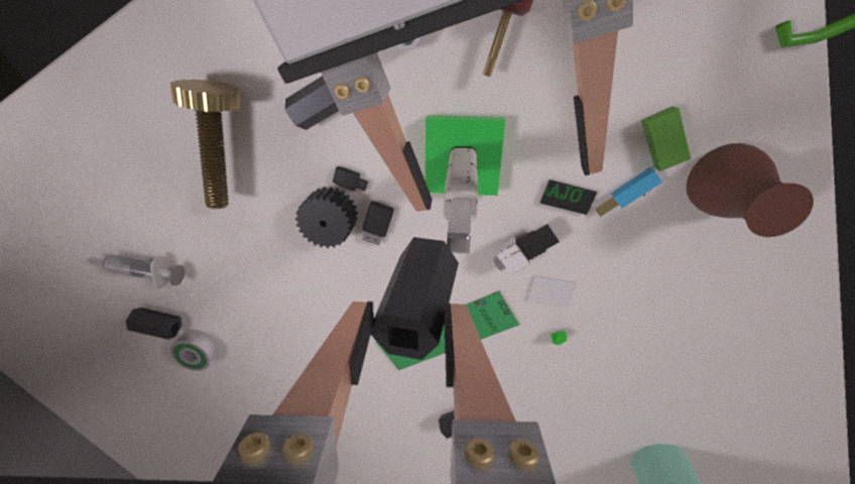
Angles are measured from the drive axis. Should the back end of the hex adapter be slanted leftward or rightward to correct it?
It should be slanted rightward.
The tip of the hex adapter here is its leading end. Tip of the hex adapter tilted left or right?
Right
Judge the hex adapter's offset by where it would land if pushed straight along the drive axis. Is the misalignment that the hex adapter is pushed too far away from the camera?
Yes
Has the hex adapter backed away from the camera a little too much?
Yes
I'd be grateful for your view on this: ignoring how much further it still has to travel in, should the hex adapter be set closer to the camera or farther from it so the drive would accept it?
closer
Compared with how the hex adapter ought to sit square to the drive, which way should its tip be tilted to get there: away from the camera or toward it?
Away from the camera
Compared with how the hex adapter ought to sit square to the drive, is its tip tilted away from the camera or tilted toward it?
Toward it
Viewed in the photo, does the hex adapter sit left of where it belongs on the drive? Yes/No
Yes
